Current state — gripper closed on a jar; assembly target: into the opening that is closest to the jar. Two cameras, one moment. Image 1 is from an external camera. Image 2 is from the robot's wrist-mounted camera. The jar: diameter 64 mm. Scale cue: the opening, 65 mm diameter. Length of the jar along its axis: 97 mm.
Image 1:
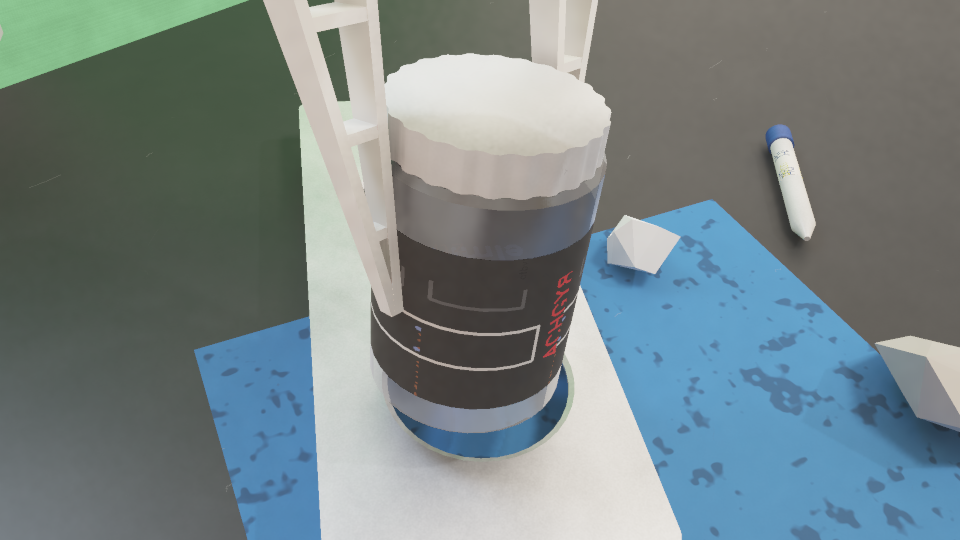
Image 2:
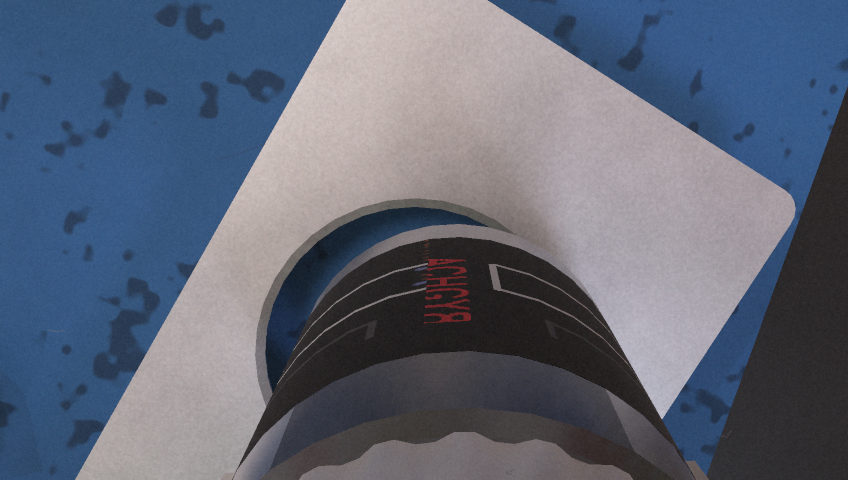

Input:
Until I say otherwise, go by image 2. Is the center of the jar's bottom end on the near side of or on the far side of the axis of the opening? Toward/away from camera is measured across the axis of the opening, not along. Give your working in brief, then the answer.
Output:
Image 2: leading end at (454, 373), opening at (413, 353)
Image 1: leading end at (464, 363), opening at (478, 377)
Let g be the gap along the axis, d the offset away from image 2's camera, and s the offset to the right in image 2
s ≈ 7.3 mm
In image 2 it looks 5.8 mm out along the axis: 0.32 g + 0.95 d - 0.06 s = 5.8
In image 1 it looks 4.0 mm out along the axis: 0.62 g + 0.37 d - 0.69 s = 4.0
Solving: g = 13.3 mm, d = 2.1 mm
Answer: Far side
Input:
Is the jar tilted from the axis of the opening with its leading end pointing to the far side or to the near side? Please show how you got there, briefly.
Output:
Leading end at (454, 373)
30 mm back along its center line: (457, 443)
If it were straight, that would be at (475, 433)
The difference has a component of 5.6 px to the far side
At about 5.48 px/mm, that's 5.6 / 5.48 = 1.0 mm
Its tail end leans asin(1.0 / 30) = 2° that way, so its leading end points to the near side
Answer: Near side
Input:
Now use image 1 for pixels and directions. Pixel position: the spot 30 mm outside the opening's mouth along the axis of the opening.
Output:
(484, 321)
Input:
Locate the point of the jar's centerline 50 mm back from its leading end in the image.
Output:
(479, 244)
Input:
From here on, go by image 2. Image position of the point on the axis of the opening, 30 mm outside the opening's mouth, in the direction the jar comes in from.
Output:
(424, 404)
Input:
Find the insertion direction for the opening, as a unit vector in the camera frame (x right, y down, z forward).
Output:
[-0.08, -0.18, 0.98]
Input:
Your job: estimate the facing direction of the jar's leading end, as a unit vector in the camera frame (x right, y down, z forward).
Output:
[0.02, -0.24, 0.97]
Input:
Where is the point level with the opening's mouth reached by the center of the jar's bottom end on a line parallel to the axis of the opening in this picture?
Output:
(447, 353)
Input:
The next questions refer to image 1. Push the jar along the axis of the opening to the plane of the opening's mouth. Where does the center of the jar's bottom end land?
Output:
(462, 387)
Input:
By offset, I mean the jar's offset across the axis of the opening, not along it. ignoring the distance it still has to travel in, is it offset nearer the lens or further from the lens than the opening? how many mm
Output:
nearer the lens, 5.4 mm
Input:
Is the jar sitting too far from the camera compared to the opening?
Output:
No
